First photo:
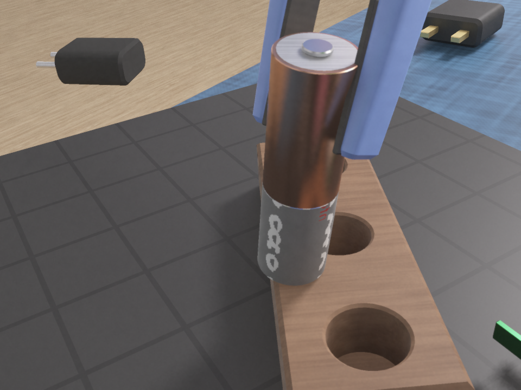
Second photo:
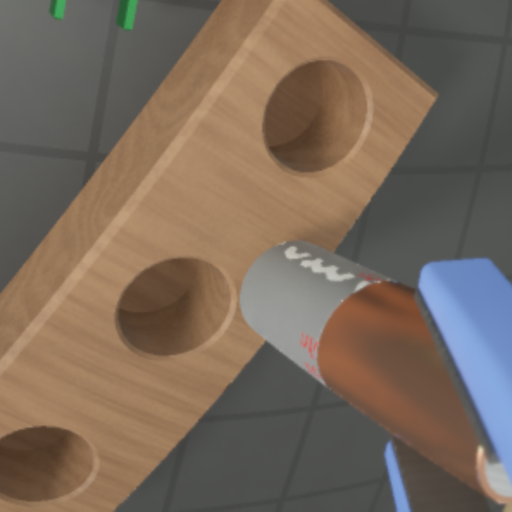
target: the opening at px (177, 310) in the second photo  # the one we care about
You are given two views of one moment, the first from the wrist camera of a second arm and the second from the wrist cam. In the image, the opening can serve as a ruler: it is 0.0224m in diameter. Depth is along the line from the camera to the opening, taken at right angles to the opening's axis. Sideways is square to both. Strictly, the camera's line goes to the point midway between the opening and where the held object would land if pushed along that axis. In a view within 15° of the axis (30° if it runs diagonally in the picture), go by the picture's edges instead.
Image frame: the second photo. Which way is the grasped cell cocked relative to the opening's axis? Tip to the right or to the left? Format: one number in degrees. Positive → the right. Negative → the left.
-6

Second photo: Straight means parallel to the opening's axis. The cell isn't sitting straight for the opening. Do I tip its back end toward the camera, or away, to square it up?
Away

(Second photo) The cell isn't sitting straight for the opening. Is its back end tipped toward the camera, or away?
Toward
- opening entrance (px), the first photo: (337, 232)
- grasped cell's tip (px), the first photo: (291, 260)
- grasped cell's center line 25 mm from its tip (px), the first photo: (298, 199)
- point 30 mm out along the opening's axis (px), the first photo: (339, 153)
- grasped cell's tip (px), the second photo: (288, 289)
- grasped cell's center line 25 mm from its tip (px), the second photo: (355, 329)
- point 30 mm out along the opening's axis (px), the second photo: (238, 397)
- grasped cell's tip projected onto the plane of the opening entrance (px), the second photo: (284, 286)
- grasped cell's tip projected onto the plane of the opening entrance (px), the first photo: (291, 264)

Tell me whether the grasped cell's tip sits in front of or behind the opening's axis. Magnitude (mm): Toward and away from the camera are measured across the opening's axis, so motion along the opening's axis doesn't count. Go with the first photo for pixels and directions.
16.7 mm in front

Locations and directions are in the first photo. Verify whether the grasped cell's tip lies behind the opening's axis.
no
